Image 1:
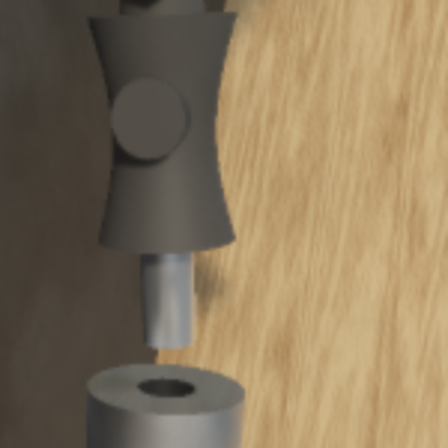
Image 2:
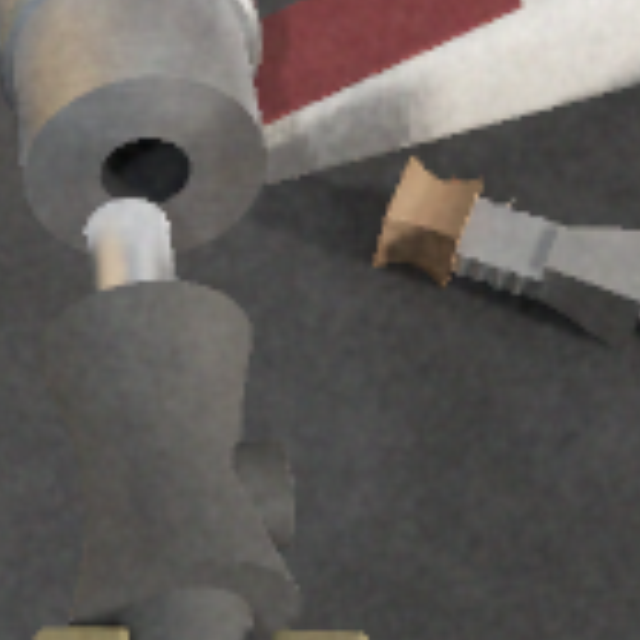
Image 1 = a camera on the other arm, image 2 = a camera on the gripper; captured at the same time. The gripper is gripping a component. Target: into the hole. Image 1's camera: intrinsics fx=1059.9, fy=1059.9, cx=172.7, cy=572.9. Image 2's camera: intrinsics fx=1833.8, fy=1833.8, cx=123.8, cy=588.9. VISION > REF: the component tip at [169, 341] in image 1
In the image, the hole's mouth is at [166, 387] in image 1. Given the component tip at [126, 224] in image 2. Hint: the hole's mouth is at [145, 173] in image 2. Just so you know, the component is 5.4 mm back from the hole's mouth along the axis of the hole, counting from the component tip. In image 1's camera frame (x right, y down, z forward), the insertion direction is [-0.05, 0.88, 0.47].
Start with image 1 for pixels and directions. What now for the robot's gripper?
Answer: Tilt the component's rear end 4 deg to the right, pivoting on its tip. Move the component 2.1 mm nearer to the camera. Then guide it straight in.
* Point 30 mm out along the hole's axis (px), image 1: [179, 134]
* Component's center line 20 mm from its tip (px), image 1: [165, 174]
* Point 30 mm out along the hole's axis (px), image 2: [186, 460]
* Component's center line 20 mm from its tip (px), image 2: [156, 427]
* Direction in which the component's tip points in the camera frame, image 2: [-0.11, -0.86, 0.49]
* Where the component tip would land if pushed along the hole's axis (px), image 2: [119, 178]
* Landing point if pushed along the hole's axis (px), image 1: [167, 382]
